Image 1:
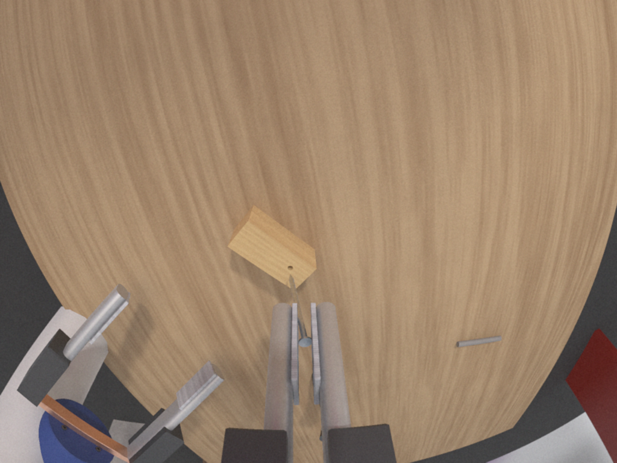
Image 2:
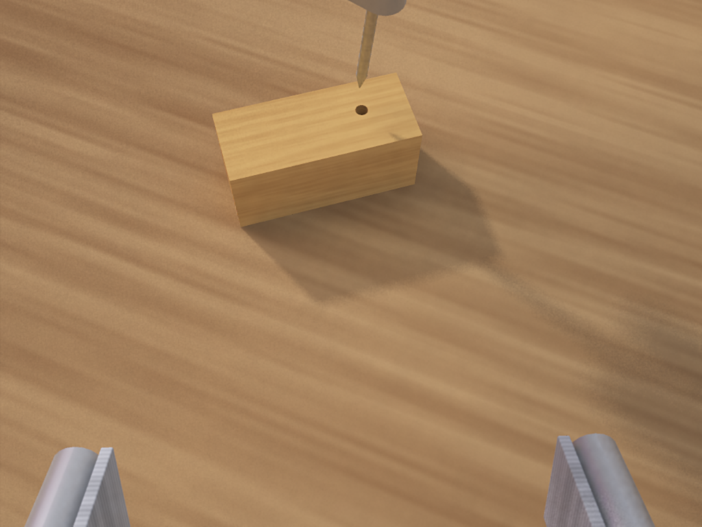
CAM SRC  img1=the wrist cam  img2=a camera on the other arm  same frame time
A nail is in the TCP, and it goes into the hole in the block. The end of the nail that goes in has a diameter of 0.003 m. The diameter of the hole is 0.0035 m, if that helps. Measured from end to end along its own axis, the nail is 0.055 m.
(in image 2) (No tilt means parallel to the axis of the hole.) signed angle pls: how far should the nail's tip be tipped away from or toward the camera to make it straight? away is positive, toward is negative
+6°
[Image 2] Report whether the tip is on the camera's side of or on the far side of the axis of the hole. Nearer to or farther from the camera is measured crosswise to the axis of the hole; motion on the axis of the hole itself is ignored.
Far side
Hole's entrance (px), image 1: (290, 268)
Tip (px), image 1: (290, 274)
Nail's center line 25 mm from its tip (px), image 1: (296, 301)
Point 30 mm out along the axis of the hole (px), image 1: (289, 298)
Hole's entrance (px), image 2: (361, 110)
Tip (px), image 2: (359, 87)
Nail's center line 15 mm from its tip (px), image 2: (367, 43)
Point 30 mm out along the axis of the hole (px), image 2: (364, 31)
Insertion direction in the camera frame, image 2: [-0.01, 0.46, 0.89]
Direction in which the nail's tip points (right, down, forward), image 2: [-0.11, 0.54, 0.83]
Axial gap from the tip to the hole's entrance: 8.6 mm
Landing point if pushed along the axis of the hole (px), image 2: (358, 108)
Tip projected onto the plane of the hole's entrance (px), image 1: (290, 266)
